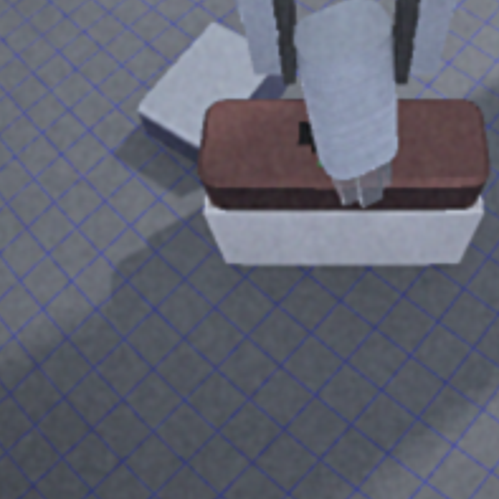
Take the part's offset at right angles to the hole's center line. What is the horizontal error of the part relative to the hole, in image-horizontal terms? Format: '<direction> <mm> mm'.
right 10 mm

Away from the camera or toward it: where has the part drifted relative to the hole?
Toward it

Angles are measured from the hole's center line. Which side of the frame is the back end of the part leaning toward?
Left

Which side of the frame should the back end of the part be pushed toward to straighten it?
Right

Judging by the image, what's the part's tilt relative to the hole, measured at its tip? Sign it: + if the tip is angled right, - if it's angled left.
5°

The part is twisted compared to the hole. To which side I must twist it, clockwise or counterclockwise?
Clockwise
